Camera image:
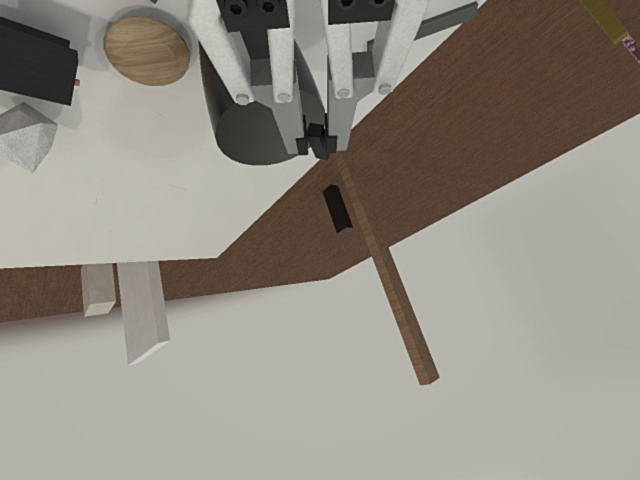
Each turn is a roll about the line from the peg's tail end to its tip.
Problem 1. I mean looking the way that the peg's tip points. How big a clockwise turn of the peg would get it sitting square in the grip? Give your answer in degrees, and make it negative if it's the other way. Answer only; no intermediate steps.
-20
